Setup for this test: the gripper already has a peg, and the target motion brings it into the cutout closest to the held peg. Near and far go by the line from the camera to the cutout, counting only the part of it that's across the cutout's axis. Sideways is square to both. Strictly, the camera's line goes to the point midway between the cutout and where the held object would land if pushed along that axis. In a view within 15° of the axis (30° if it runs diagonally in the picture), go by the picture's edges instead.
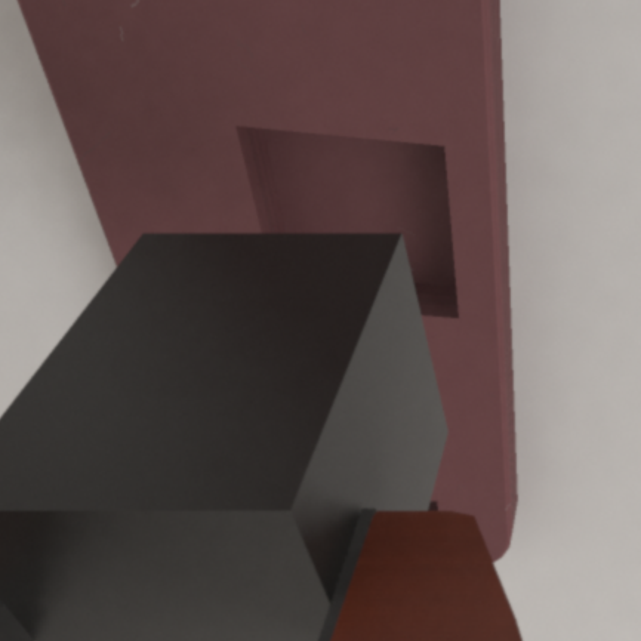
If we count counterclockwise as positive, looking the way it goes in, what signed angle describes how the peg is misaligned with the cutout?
5.7°
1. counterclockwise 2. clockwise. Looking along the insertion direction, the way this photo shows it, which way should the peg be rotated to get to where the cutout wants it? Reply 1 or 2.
2
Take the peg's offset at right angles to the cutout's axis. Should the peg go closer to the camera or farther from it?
Farther
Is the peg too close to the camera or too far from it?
Too close
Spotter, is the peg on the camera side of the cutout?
Yes
